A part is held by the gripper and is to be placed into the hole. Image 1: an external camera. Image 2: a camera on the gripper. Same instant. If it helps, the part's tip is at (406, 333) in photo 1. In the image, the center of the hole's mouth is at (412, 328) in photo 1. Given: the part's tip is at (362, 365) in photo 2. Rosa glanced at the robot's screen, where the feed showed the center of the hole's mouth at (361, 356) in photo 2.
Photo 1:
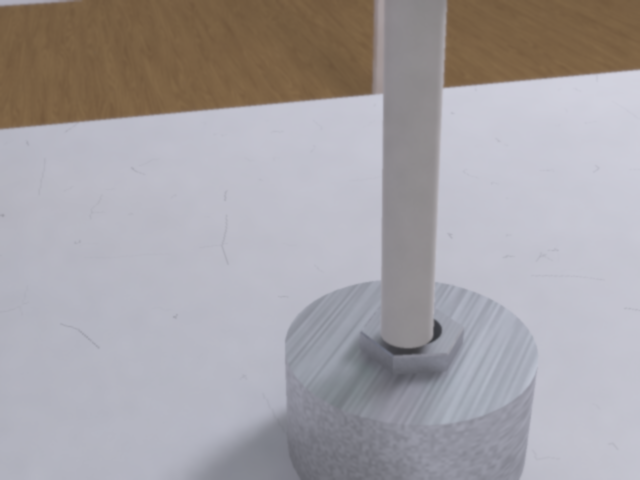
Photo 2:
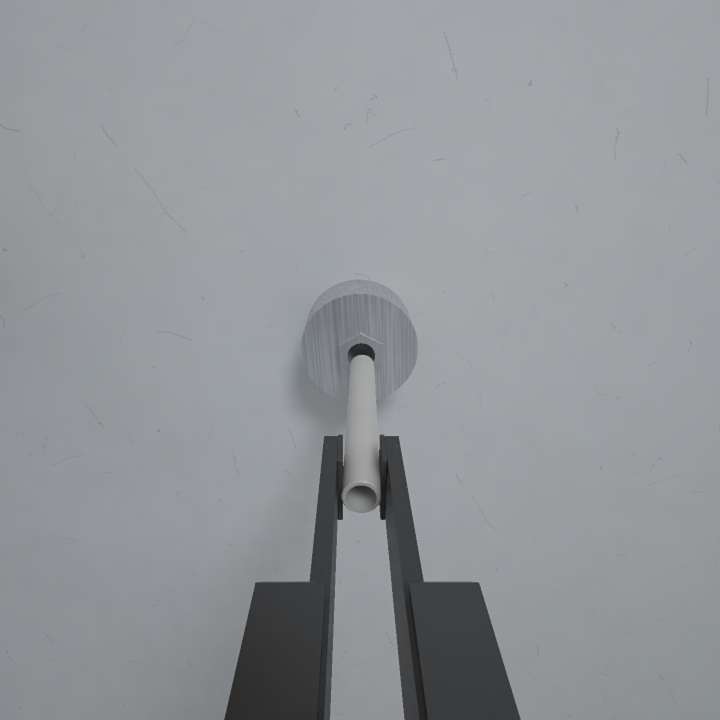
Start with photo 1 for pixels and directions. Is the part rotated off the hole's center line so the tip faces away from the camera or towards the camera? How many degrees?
Towards, 1 deg
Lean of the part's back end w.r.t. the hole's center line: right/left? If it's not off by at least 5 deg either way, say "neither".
neither
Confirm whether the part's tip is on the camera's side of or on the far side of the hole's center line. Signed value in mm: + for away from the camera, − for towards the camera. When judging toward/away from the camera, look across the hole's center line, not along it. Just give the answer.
-5
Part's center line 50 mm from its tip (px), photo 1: (411, 133)
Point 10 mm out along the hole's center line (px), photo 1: (414, 293)
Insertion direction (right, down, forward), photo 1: [0.01, 0.88, 0.47]
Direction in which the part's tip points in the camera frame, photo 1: [0.02, 0.89, 0.45]
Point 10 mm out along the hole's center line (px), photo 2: (361, 364)
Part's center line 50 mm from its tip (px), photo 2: (361, 413)
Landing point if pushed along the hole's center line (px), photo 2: (362, 364)
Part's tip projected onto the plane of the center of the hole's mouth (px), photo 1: (406, 339)
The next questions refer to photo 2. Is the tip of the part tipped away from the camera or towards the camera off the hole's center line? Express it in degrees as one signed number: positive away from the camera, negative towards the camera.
1
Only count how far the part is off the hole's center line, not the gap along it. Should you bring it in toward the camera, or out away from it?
In toward the camera
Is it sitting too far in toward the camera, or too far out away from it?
Too far out away from it
